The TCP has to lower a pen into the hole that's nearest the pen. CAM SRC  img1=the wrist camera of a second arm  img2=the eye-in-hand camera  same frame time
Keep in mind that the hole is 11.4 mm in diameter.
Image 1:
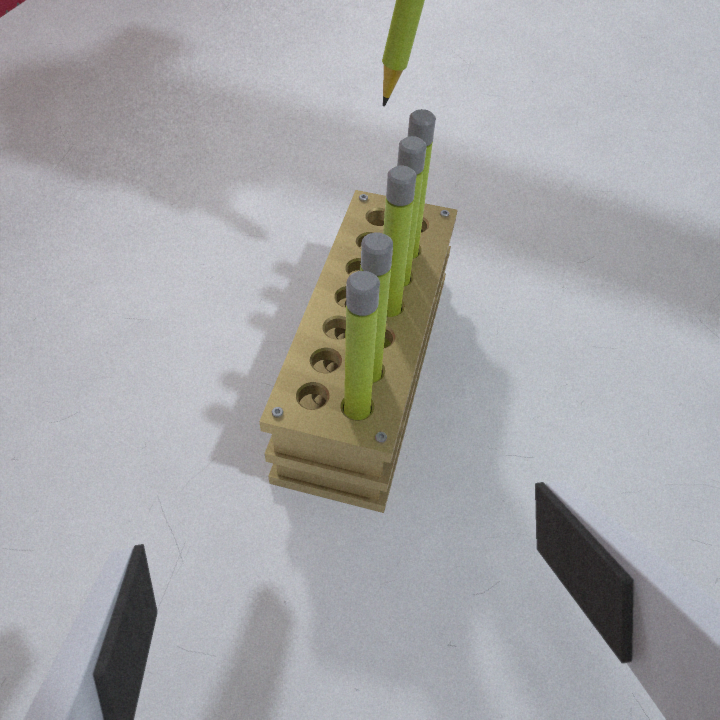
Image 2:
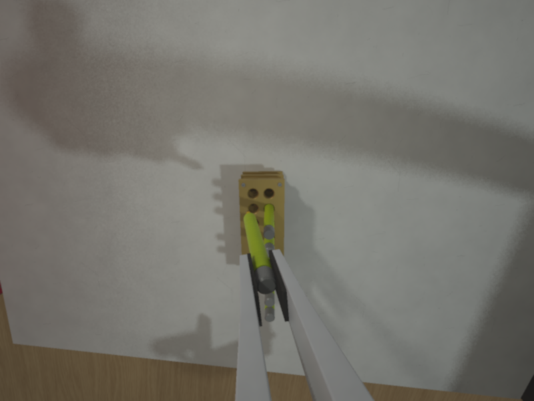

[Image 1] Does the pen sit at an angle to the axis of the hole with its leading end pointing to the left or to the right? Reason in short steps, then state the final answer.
Leading end at (383, 105)
30 mm back along its center line: (401, 37)
If it were straight, that would be at (388, 35)
The difference has a component of 12.8 px to the right
At about 2.63 px/mm, that's 12.8 / 2.63 = 4.9 mm
Its rear end leans asin(4.9 / 30) = 9° that way, so its leading end points to the left
Answer: left
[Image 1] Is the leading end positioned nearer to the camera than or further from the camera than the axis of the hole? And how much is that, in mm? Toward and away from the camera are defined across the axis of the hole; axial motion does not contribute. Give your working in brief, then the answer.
Image 1: leading end at (383, 105), hole at (379, 216)
Image 2: leading end at (247, 211), hole at (253, 193)
Let g be the gap along the axis, d the offset away from image 1's camera, and s the offset to the right in image 1
s ≈ -1.0 mm
In image 1 it looks 45.1 mm out along the axis: 0.75 g + 0.66 d = 45.1
In image 2 it looks 16.5 mm out along the axis: 0.28 g - 0.87 d - 0.41 s = 16.5
Solving: g = 59.5 mm, d = 0.7 mm
Answer: 0.7 mm further
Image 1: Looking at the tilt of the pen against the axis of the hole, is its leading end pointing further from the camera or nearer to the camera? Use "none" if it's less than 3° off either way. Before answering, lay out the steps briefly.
Leading end at (383, 105)
30 mm back along its center line: (401, 37)
If it were straight, that would be at (388, 35)
The difference has a component of 0.7 px nearer to the camera
At about 1.35 px/mm, that's 0.7 / 1.35 = 0.5 mm
Its rear end leans asin(0.5 / 30) = 1° that way, so its leading end points further from the camera
Answer: none
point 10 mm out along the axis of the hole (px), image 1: (380, 200)
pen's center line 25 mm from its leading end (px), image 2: (250, 220)
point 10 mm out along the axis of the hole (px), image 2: (252, 196)
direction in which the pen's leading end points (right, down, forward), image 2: [-0.14, -0.26, 0.95]
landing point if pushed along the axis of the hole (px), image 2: (252, 193)
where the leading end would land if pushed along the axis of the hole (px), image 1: (376, 215)
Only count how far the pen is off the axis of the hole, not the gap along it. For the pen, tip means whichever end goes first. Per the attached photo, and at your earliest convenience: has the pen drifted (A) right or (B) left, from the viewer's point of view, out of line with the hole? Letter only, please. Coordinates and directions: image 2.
B
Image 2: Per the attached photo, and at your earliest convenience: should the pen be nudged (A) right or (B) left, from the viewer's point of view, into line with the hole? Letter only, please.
A
